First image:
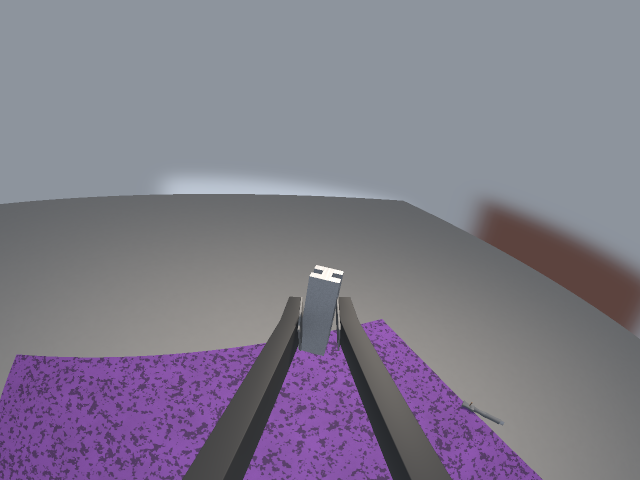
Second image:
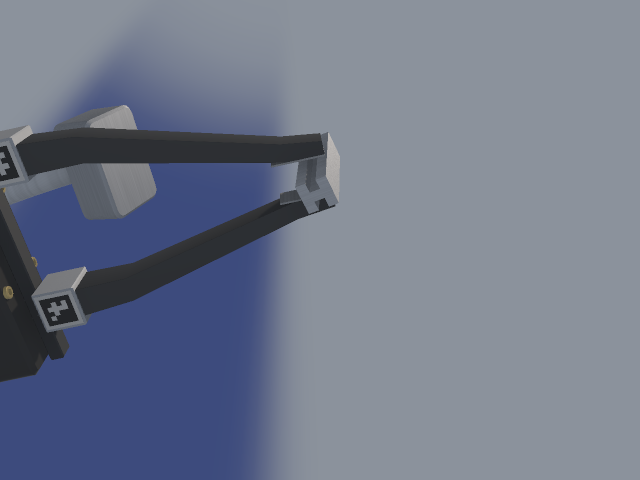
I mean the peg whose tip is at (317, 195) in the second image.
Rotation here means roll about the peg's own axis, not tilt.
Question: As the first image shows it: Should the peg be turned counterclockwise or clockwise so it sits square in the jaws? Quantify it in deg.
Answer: Counterclockwise, 12°
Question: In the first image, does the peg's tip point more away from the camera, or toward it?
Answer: Away
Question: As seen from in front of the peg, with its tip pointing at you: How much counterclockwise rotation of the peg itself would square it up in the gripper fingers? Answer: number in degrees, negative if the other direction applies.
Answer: -12
